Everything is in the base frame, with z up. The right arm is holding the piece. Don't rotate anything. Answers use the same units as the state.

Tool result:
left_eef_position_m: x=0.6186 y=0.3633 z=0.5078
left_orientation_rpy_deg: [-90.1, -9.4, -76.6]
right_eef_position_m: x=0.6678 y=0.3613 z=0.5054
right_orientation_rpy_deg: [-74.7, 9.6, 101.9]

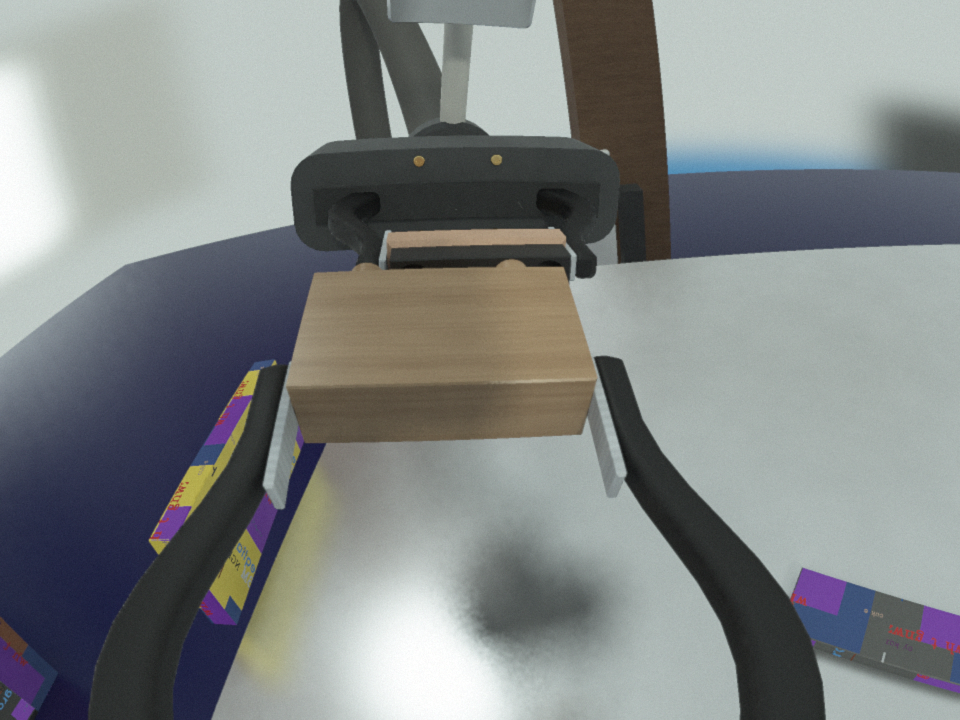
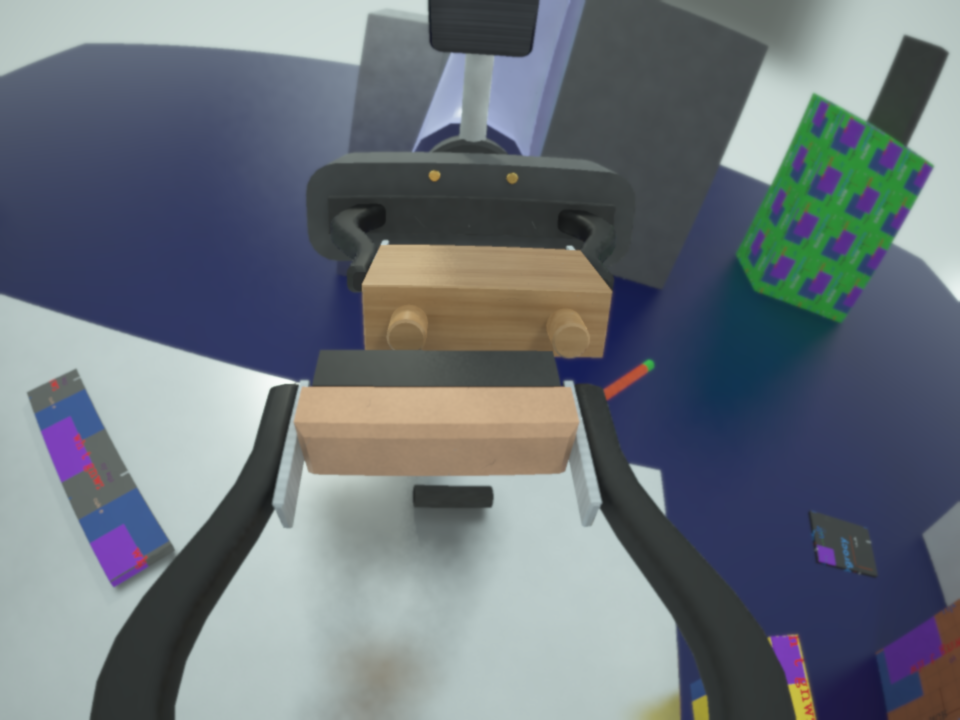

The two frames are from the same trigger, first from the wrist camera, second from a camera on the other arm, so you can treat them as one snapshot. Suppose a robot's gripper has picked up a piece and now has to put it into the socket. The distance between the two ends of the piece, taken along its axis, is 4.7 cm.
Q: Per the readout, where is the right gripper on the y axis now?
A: 0.3613 m
